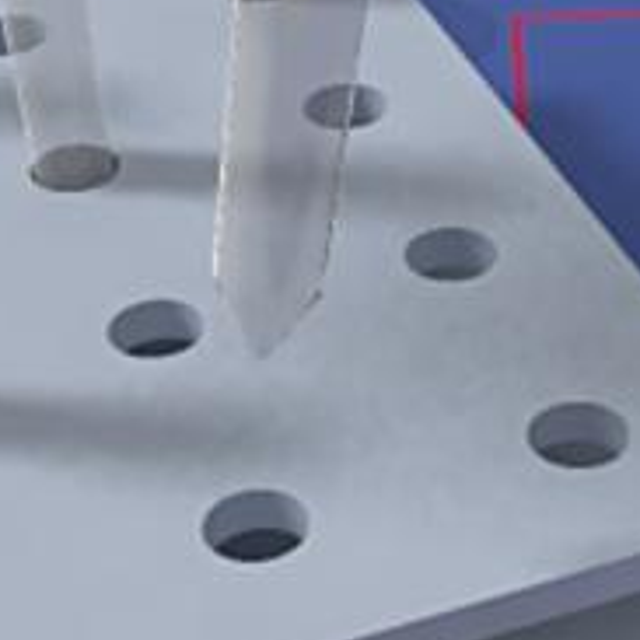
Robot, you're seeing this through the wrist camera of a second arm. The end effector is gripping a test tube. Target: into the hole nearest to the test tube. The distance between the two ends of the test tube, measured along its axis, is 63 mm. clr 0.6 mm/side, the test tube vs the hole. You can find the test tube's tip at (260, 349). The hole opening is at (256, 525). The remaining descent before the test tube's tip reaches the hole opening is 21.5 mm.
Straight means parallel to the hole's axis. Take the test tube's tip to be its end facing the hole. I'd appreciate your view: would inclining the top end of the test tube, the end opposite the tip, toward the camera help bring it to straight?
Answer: No

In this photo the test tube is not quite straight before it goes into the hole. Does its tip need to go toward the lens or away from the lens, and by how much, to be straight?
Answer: Toward the lens, 8°

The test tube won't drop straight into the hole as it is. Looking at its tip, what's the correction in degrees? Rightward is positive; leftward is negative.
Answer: +10°

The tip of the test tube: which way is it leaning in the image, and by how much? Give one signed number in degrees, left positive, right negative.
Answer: 10°

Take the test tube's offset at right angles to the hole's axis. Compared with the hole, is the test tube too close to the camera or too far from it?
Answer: Too close

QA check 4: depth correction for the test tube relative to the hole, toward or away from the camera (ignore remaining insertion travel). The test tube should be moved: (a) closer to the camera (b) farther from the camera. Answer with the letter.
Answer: b

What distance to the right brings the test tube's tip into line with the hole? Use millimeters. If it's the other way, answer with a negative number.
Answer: -2.4
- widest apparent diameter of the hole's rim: 109 px
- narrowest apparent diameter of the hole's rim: 73 px
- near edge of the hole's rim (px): (260, 562)
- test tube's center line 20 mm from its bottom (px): (283, 156)
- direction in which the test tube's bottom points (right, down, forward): [-0.17, 0.54, 0.82]
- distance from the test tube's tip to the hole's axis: 3.3 mm
